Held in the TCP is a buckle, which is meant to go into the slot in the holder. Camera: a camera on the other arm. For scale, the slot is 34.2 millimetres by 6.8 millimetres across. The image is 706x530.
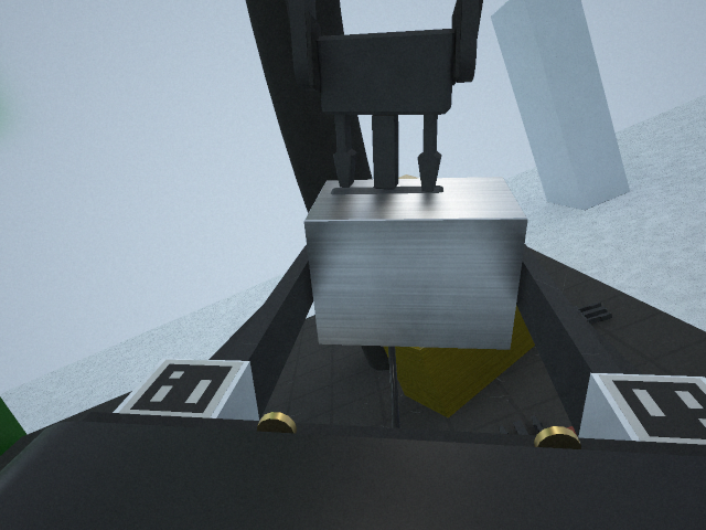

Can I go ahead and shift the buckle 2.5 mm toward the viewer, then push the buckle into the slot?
No. Twist the buckle 12° anticlockwise, as seen from its back end. Then make that move, and push it straight in.

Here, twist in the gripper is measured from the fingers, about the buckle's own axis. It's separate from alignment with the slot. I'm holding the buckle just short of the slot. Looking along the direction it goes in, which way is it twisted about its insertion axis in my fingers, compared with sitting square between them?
Clockwise

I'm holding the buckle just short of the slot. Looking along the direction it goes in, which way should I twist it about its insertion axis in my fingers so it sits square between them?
Counterclockwise

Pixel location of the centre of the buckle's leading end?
(386, 186)

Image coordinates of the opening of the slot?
(386, 190)

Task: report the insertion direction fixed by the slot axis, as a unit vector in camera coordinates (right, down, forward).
[0.06, 0.88, 0.47]

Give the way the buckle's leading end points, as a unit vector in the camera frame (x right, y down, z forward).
[0.06, 0.88, 0.47]

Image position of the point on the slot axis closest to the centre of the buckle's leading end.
(386, 189)

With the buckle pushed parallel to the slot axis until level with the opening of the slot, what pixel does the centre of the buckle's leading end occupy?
(386, 187)
